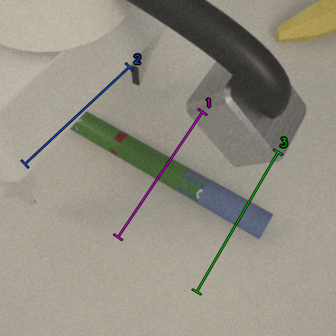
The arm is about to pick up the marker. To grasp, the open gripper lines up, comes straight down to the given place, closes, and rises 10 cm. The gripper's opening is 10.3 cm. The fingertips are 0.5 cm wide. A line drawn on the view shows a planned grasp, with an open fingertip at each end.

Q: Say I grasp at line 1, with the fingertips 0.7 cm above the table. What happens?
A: It's held firmly, and lifts cleanly.
